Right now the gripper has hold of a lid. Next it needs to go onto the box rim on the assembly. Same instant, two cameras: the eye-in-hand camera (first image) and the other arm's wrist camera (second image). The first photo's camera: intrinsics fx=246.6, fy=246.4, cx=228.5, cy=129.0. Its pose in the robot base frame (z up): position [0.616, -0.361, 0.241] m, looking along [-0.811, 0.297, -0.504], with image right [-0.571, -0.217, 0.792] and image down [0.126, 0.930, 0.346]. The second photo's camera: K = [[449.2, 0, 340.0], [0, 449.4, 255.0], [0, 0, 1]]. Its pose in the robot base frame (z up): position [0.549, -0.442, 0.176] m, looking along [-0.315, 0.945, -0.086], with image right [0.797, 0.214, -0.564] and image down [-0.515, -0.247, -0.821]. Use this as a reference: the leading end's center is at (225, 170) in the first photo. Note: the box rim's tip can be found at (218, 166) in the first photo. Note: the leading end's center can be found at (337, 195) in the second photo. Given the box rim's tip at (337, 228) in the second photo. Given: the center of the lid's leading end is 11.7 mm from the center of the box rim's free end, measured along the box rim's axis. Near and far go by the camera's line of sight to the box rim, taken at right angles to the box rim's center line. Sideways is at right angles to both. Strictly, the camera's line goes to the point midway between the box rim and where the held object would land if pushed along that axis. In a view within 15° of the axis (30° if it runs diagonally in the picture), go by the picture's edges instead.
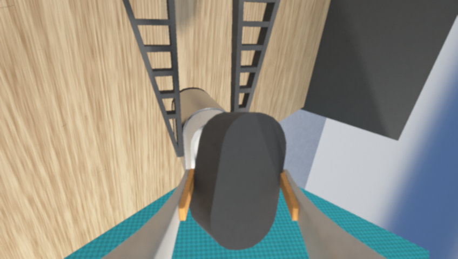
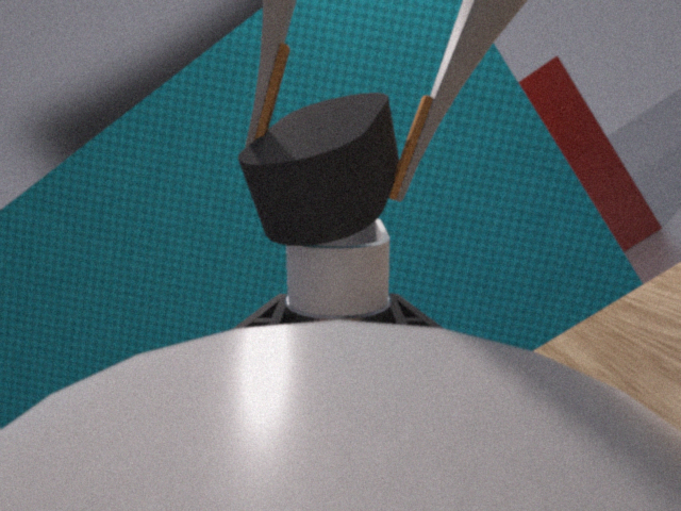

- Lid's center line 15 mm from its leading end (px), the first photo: (240, 176)
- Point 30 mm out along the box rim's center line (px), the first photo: (236, 197)
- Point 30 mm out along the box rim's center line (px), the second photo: (337, 136)
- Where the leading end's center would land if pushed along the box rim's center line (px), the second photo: (337, 231)
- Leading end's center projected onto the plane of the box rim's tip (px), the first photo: (219, 160)
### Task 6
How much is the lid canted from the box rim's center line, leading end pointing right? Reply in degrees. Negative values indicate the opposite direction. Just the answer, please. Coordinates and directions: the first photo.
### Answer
-19
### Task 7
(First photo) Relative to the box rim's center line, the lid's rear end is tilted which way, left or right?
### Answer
Right
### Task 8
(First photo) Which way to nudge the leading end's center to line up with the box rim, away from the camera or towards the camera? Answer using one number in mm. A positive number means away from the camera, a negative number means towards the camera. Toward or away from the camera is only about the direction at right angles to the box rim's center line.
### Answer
4
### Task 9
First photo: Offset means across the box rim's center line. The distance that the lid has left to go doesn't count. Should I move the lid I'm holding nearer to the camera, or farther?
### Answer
I should move it farther.
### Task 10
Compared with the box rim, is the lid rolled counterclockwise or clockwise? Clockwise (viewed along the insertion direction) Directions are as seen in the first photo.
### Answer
Clockwise
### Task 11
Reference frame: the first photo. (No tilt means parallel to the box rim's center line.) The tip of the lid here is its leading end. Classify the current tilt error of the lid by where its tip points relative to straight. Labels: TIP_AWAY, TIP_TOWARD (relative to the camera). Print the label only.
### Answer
TIP_AWAY
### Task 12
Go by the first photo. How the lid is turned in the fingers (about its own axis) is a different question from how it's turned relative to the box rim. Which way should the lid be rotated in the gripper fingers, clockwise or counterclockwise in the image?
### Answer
Counterclockwise
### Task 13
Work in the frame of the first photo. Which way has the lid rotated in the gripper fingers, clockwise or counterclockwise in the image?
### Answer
Clockwise
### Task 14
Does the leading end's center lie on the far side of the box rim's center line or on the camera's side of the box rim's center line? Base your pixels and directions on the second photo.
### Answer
Camera's side
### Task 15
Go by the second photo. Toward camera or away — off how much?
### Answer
5 mm toward the camera.
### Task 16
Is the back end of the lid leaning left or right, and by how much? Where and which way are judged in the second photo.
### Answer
Left, 13°
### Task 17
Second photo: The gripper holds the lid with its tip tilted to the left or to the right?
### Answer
The tip is tilted to the right.
